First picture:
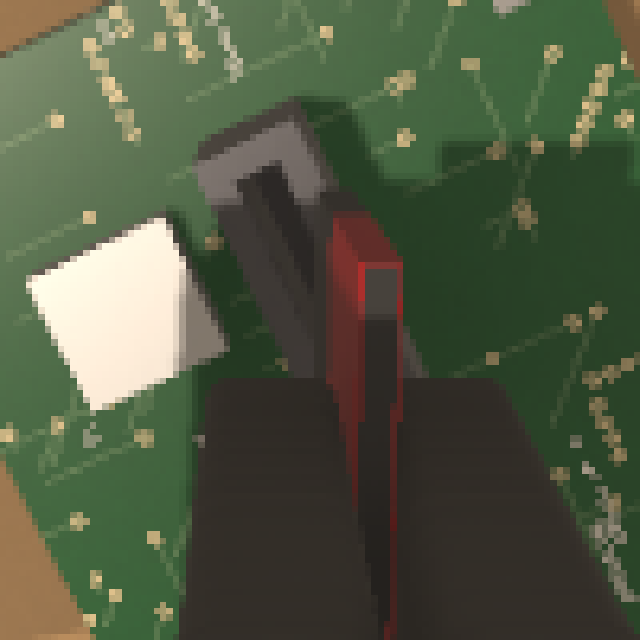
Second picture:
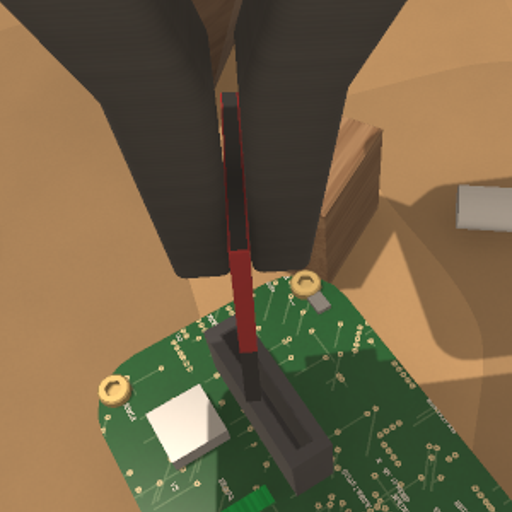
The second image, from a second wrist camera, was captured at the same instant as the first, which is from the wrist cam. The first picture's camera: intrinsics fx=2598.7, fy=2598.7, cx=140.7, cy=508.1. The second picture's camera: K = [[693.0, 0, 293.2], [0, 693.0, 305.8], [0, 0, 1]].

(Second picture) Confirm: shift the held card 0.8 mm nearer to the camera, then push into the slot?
No. Swing the held card's tail end 4° to the left, pivoting on its leading end. Turn it 26° anticlockwise, as seen from its tail end. Then make that move, and guide it straight in.
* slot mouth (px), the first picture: [335, 338]
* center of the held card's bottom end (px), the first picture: [328, 384]
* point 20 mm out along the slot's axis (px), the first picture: [336, 405]
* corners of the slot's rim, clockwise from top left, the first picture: [239, 183], [276, 166], [429, 489], [393, 505]
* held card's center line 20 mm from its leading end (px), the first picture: [355, 452]
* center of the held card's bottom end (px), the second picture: [248, 327]
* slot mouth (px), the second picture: [264, 384]
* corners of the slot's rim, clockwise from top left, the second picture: [221, 335], [235, 327], [311, 439], [296, 449]
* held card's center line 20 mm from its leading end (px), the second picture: [240, 237]
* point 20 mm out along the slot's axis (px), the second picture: [250, 323]
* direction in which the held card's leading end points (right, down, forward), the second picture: [0.00, 0.57, 0.82]
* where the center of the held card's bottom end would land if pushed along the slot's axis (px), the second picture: [261, 381]
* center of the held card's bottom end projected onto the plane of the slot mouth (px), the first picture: [329, 327]
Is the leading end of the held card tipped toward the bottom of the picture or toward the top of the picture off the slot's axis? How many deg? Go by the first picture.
down, 2°
